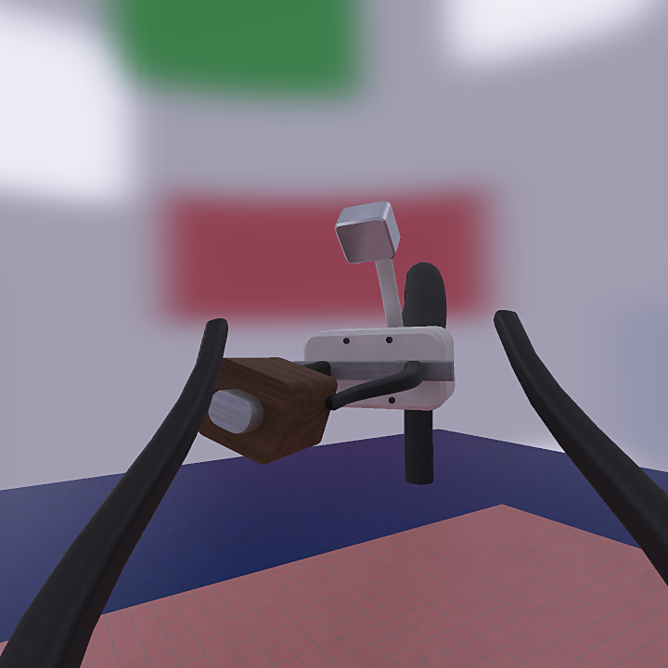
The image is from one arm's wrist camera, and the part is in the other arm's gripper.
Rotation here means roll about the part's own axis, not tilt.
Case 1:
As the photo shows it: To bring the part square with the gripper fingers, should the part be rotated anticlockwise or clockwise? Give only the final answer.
Anticlockwise

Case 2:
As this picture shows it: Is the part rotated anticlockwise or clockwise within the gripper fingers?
Clockwise
